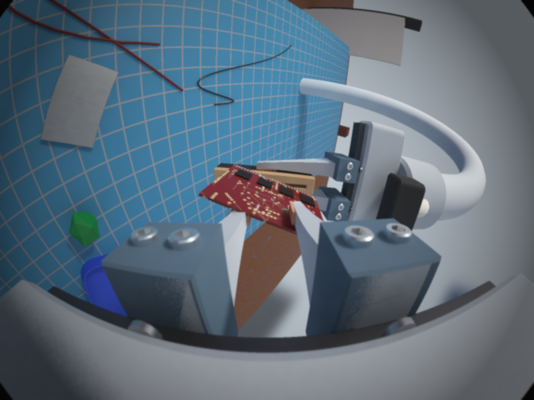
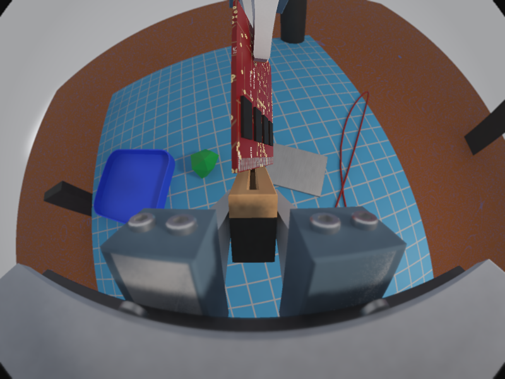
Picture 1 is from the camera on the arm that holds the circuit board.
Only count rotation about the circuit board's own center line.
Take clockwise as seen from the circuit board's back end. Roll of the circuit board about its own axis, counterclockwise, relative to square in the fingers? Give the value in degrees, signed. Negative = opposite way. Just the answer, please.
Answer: -22
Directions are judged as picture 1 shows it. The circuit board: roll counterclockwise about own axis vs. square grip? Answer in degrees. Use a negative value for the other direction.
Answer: -22
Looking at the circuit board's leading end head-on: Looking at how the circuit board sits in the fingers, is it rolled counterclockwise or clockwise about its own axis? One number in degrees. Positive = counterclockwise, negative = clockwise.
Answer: 22
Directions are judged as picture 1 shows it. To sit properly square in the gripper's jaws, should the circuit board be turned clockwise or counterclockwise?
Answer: counterclockwise
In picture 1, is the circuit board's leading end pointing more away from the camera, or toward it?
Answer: away
